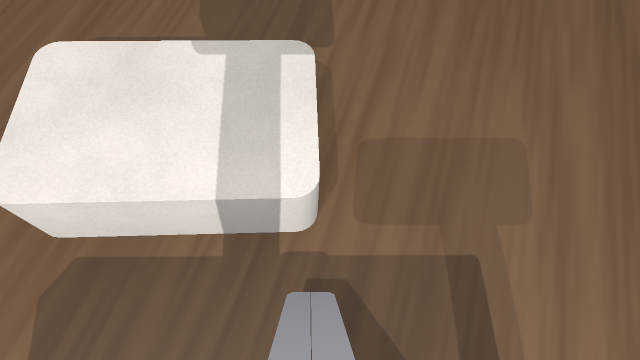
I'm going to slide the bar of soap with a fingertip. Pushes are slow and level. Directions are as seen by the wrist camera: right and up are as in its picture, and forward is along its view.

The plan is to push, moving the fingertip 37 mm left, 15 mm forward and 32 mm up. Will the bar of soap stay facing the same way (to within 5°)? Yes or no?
Yes

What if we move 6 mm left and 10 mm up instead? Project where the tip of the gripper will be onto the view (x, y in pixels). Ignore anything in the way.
[287, 261]
